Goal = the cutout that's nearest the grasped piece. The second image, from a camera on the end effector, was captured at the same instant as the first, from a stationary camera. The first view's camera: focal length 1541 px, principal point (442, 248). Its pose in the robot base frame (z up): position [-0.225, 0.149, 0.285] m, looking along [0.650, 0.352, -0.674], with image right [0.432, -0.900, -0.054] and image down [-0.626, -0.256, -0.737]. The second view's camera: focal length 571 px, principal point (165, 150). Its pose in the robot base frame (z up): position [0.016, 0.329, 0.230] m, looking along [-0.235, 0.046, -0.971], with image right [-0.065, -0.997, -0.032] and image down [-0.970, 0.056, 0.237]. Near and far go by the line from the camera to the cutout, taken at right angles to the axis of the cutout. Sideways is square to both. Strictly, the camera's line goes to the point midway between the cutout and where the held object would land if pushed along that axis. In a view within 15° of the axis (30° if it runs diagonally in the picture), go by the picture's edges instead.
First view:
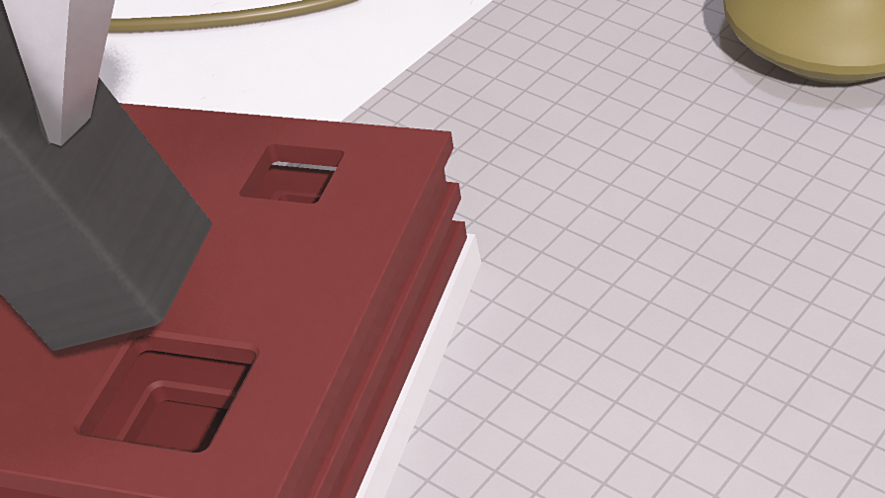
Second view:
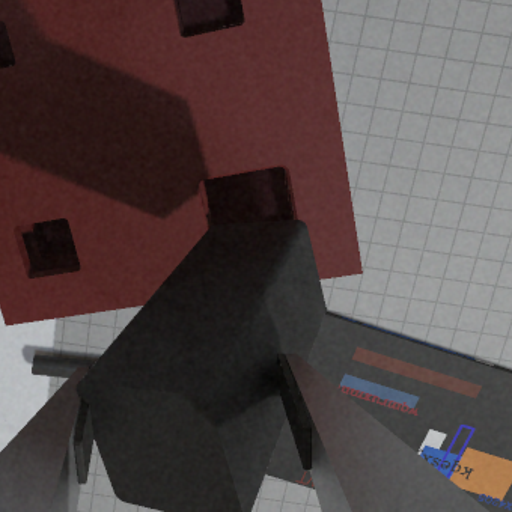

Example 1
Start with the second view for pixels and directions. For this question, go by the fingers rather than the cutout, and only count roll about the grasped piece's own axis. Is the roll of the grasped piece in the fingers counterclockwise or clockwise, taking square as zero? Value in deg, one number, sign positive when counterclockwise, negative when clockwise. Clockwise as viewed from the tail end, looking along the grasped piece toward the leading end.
13.3
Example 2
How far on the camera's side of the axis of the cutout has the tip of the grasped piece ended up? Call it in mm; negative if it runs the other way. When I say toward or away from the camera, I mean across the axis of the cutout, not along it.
-3.7
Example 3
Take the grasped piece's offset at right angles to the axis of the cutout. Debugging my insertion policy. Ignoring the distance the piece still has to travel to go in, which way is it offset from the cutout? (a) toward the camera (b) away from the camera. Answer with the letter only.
b
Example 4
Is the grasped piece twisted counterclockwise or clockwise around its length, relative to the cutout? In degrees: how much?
3.1° counterclockwise
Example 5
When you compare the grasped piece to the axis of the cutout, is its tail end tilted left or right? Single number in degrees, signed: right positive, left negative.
-21.5
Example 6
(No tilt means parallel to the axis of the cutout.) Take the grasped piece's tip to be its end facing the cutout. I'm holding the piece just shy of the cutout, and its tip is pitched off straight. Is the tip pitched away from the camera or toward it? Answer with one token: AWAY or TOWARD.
TOWARD
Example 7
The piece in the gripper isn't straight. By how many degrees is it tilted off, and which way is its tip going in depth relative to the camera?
3.8°, tip toward the camera
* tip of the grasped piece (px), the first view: (132, 285)
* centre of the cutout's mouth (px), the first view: (168, 388)
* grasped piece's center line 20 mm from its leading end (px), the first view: (71, 212)
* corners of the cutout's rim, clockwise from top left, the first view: (135, 330), (258, 347), (203, 451), (74, 430)
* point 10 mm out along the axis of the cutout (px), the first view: (156, 355)
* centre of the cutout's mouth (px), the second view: (248, 215)
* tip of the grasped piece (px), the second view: (266, 268)
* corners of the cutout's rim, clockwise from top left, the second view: (197, 181), (285, 166), (300, 248), (214, 261)
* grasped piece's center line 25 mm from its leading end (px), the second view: (236, 319)
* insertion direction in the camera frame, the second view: [0.10, -0.25, 0.96]
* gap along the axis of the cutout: 34.3 mm
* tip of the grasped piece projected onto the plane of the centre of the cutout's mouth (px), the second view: (259, 224)
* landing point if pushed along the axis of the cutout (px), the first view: (173, 403)
